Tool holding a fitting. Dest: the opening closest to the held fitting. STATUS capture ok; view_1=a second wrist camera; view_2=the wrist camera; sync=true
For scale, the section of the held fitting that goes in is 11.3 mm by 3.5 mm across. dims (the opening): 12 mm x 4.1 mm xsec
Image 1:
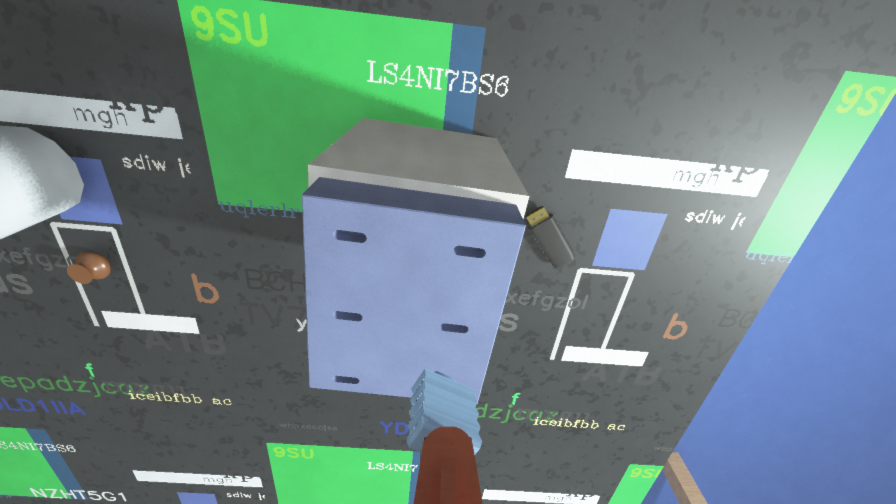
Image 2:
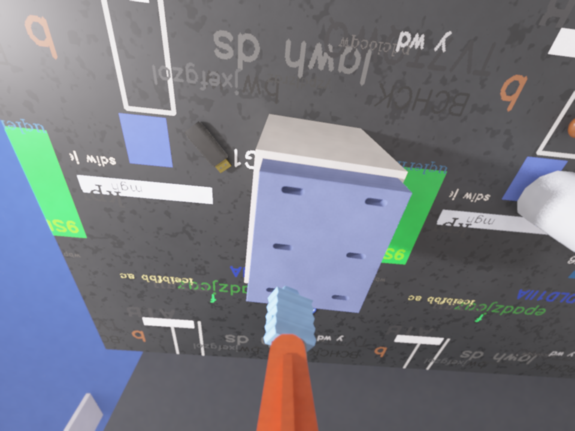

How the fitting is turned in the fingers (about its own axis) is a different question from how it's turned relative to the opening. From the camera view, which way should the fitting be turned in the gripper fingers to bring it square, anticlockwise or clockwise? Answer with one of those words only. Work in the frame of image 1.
anticlockwise
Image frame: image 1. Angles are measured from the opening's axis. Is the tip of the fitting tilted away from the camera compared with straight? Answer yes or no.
yes
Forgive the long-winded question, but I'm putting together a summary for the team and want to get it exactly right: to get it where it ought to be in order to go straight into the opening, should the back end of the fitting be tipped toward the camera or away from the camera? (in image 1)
Away
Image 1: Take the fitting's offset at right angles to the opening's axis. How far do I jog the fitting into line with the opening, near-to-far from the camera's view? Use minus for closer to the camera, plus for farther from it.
+3 mm
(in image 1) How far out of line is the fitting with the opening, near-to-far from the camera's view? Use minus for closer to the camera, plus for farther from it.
-3 mm
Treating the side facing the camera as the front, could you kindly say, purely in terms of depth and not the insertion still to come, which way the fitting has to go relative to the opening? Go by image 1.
Toward the back
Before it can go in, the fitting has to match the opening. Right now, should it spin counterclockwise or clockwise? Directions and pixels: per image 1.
counterclockwise
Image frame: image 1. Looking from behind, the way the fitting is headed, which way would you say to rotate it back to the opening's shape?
Counterclockwise.
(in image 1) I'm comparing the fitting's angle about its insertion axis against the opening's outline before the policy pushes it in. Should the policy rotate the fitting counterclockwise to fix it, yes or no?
Yes.
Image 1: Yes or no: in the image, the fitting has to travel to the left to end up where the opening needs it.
No
